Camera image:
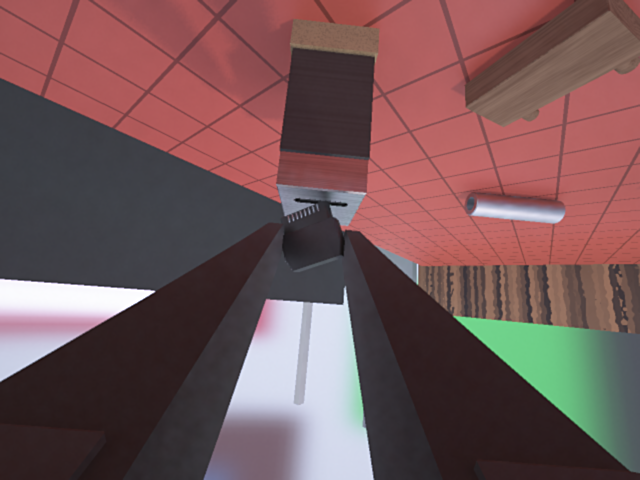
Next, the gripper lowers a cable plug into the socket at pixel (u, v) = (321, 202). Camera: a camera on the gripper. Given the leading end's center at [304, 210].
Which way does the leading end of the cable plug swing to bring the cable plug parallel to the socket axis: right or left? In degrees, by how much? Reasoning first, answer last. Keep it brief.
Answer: Leading end at [304, 210]
20 mm back along its center line: [314, 248]
If it were straight, that would be at [300, 250]
The difference has a component of 14.0 px right
At about 2.11 px/mm, that's 14.0 / 2.11 = 6.6 mm
Its rear end leans asin(6.6 / 20) = 19° that way, so its leading end points left
Answer: right, 19°
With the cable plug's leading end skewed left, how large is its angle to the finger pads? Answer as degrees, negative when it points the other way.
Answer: 19
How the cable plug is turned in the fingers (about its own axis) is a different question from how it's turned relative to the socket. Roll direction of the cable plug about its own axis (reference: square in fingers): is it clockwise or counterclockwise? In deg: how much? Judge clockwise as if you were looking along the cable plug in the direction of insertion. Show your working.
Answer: Across its leading end, its midline runs from [281, 219] to [328, 201]
Square in the fingers, that would run from [278, 216] to [329, 205]
So it's rolled about 24° counterclockwise
Answer: counterclockwise, 24°
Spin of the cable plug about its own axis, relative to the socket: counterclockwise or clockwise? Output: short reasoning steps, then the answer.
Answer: Across its leading end, its midline runs from [281, 219] to [328, 201]
Matched to the socket, that would run from [278, 216] to [329, 204]
So it's rolled about 23° counterclockwise
Answer: counterclockwise
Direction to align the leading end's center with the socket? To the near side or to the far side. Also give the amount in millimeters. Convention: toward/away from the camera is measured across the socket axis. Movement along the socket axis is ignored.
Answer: near side, 1.9 mm
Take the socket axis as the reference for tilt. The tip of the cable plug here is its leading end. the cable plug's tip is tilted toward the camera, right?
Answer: no
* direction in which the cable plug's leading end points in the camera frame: [-0.25, -0.93, 0.27]
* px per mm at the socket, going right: 2.0
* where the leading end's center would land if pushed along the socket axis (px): [305, 202]
